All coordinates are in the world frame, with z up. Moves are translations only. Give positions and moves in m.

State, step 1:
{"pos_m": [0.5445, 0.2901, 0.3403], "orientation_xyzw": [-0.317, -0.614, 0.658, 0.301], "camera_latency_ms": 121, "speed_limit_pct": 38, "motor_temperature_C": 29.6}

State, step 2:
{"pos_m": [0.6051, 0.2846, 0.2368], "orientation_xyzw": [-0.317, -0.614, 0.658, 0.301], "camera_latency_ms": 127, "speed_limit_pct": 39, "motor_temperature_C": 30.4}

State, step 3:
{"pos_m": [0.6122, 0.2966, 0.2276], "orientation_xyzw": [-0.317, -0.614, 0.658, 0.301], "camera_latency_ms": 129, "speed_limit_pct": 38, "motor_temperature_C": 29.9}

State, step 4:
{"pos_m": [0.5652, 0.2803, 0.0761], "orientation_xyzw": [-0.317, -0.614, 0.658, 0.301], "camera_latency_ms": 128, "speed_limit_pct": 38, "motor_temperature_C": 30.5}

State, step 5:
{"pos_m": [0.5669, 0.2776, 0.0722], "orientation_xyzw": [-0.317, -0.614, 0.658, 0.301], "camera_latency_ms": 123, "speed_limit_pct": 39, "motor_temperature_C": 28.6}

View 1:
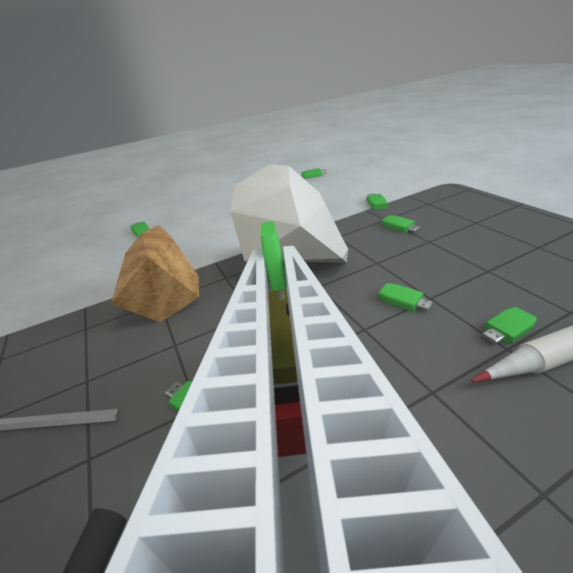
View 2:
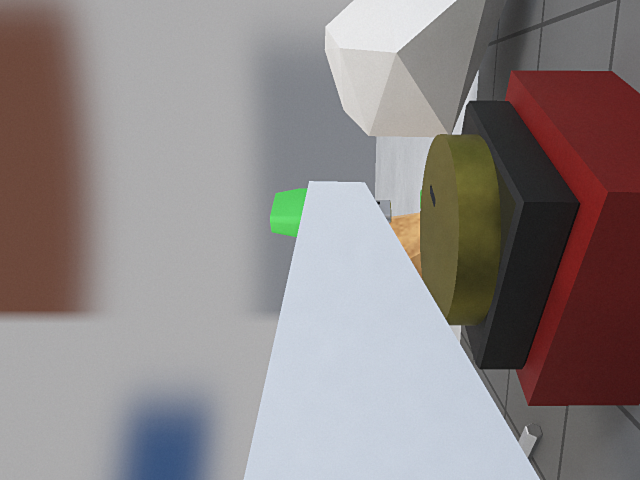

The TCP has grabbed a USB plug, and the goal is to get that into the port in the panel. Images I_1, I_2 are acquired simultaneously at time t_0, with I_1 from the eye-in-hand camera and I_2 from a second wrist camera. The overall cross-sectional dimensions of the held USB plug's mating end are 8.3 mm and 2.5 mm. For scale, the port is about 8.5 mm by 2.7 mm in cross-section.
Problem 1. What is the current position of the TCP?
[0.5669, 0.2776, 0.0722]
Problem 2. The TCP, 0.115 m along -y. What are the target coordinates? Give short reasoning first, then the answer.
Now at [0.5669, 0.2776, 0.0722]
Move by [0.0000, -0.1150, 0.0000]
x: 0.5669 + 0.0000 = 0.5669
y: 0.2776 - 0.1150 = 0.1626
z: 0.0722 + 0.0000 = 0.0722
=> [0.5669, 0.1626, 0.0722]
